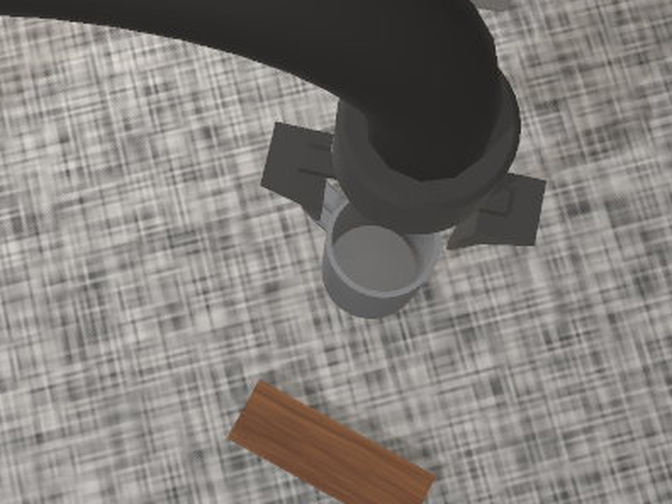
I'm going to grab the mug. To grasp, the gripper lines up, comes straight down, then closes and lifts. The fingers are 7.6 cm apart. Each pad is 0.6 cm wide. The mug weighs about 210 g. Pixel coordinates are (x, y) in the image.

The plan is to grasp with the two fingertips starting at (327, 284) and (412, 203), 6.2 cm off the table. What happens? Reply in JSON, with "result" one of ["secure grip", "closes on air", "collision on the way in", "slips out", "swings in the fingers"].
{"result": "secure grip"}
